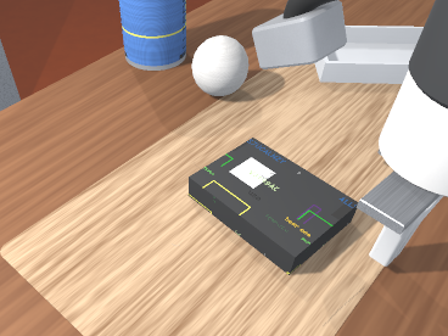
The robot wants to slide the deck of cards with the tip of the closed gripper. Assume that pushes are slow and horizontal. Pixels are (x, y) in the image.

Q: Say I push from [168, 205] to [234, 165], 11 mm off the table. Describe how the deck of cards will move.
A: It slides, and turns clockwise by about 40° (seen from above).
